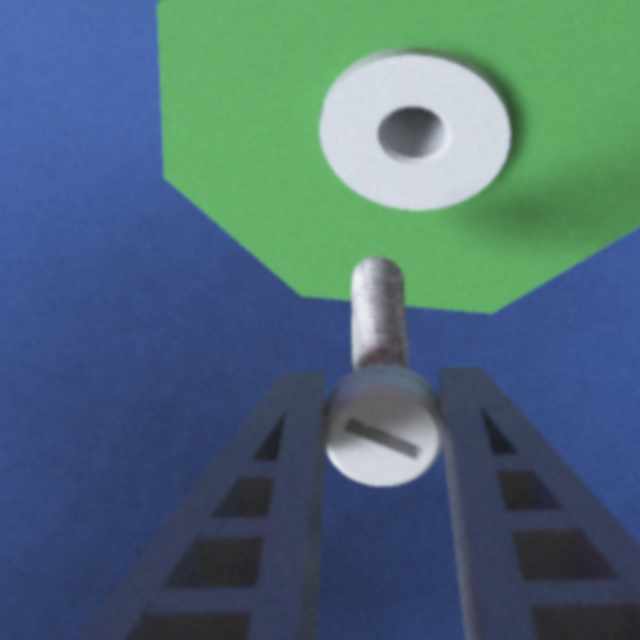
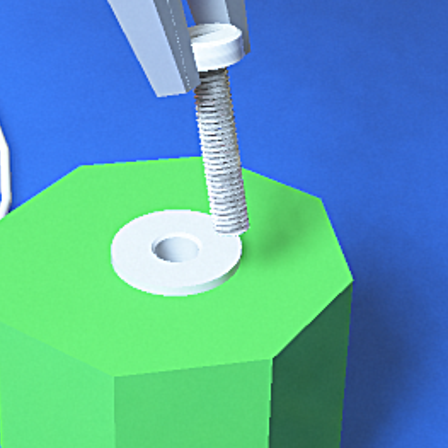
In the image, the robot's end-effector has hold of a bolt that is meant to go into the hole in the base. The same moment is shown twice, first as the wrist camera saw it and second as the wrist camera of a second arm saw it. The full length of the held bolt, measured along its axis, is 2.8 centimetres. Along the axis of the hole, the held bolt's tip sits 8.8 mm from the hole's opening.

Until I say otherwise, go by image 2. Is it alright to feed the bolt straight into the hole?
Not yet. Tilt the bolt's back end 9 degrees right and 11 degrees to the near side, pivoting on its tip. Shift the bolt 7 mm left and 8 mm to the far side. Then push it straight in.
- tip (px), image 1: [378, 277]
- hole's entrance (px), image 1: [414, 135]
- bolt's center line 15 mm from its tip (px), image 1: [380, 357]
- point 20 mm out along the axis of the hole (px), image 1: [402, 271]
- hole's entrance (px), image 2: [176, 246]
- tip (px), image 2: [231, 229]
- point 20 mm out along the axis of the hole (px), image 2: [178, 125]
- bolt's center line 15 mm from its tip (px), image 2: [216, 124]
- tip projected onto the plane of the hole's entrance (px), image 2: [230, 282]
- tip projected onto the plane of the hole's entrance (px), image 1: [384, 220]

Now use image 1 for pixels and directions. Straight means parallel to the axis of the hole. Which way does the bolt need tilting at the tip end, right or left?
Right
